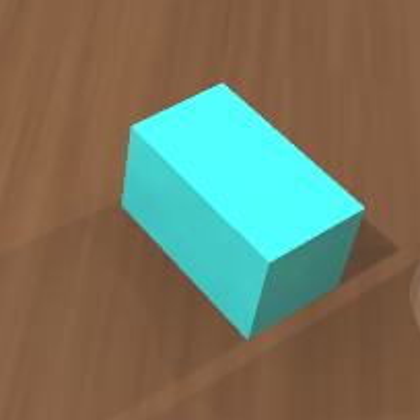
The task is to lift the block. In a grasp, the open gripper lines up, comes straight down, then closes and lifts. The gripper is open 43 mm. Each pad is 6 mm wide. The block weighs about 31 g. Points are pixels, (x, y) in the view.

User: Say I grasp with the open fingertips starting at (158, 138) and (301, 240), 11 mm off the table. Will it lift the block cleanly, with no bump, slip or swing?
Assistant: No.
